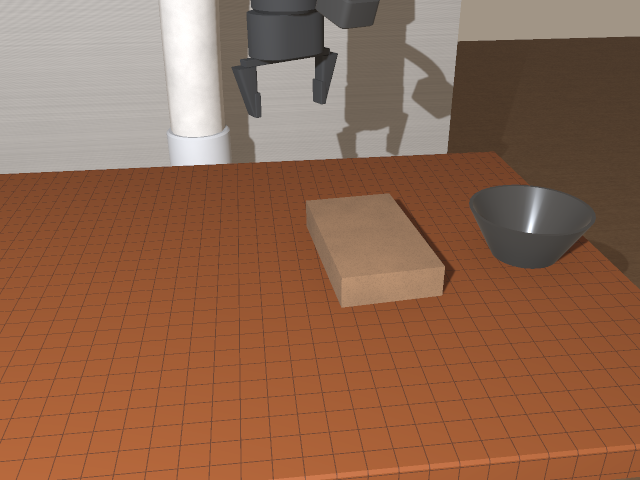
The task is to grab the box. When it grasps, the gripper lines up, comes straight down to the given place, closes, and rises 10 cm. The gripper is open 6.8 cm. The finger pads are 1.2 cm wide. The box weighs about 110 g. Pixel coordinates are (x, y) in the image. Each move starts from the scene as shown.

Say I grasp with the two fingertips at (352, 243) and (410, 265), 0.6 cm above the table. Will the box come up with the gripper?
No

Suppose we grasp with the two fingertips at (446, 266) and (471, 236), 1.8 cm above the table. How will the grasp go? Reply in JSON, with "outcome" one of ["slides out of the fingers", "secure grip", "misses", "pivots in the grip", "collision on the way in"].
{"outcome": "collision on the way in"}
